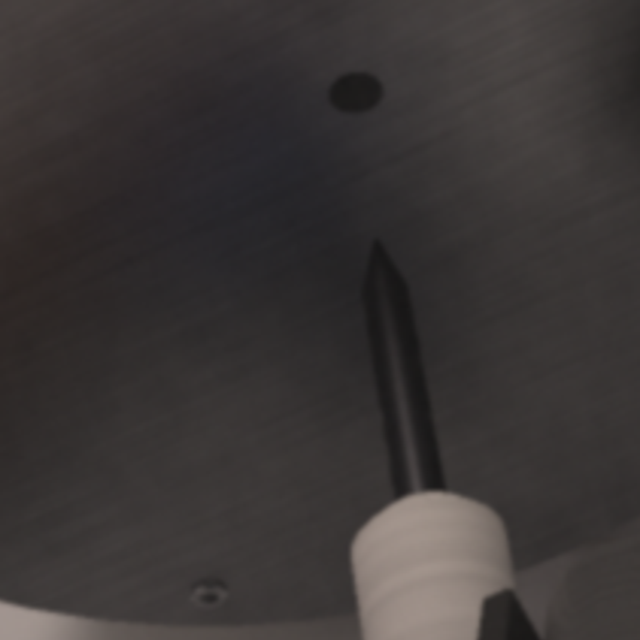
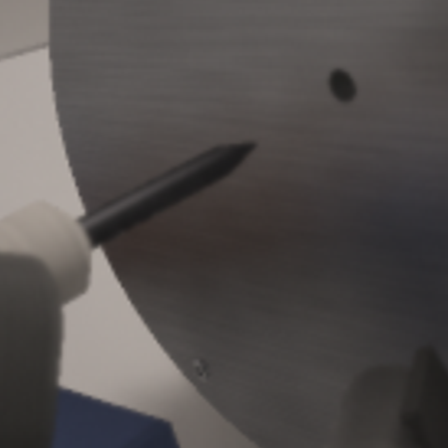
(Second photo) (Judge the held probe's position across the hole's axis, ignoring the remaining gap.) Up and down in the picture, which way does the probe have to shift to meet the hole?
Up
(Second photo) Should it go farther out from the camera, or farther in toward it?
Farther in toward the camera, 2 mm.
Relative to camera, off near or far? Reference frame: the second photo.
Far
